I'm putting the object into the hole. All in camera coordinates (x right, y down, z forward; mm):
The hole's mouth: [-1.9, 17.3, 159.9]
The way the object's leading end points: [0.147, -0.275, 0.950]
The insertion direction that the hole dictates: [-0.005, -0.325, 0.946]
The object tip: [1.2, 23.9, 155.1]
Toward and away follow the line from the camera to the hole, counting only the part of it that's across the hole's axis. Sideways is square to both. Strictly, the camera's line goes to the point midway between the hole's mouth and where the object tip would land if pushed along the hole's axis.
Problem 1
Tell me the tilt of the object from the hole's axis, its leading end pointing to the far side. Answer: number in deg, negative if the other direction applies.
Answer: 2.8

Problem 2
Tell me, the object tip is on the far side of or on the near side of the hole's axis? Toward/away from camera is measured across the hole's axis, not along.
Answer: Far side

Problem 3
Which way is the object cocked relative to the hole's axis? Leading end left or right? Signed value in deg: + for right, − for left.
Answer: 8.7

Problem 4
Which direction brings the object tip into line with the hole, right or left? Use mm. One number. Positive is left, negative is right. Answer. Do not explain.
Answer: 3.1
